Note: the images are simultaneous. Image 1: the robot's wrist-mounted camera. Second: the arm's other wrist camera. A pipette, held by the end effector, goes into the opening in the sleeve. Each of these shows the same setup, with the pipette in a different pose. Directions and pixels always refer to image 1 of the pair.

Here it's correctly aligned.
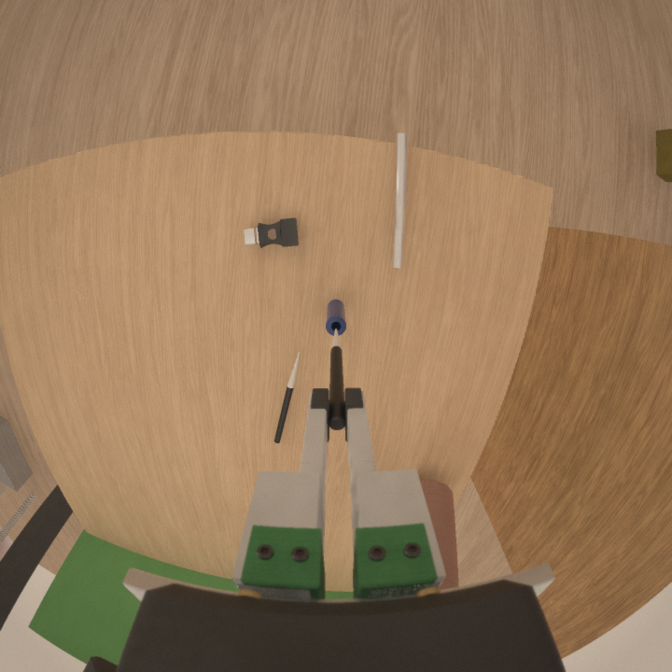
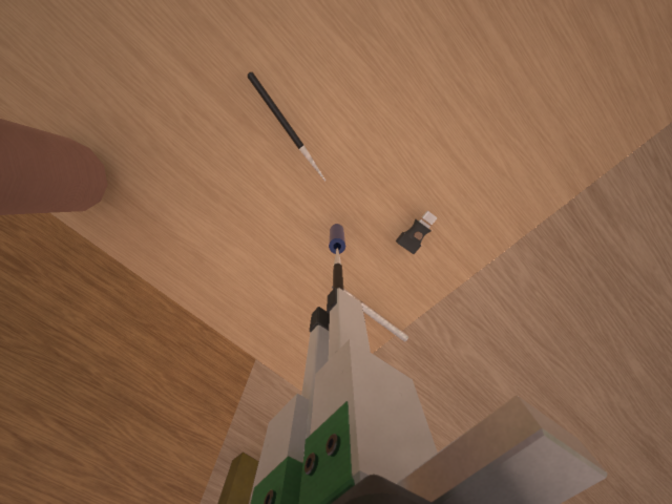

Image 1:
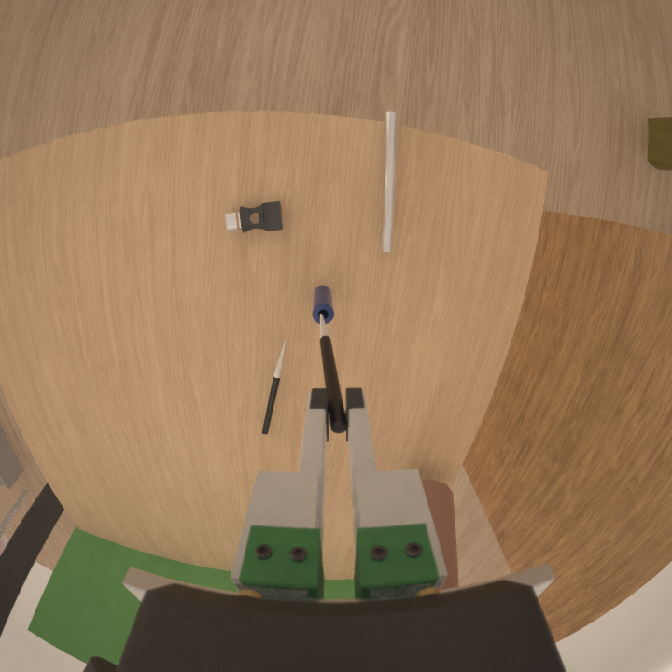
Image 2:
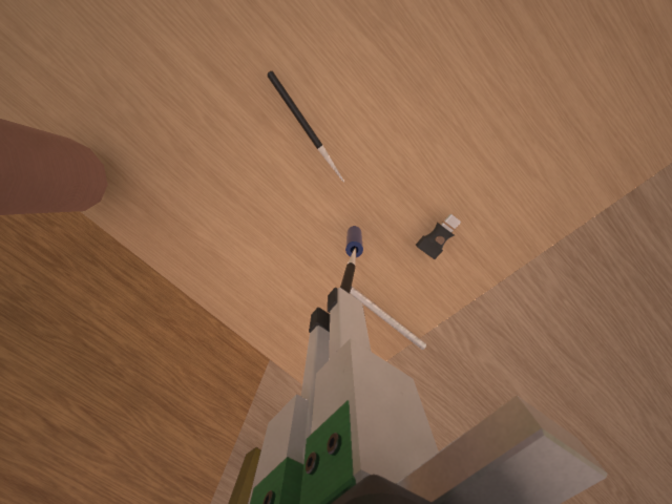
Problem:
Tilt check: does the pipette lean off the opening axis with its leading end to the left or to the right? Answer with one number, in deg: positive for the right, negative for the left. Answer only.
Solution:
-3
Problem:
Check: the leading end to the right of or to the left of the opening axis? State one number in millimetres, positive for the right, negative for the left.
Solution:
-1.4
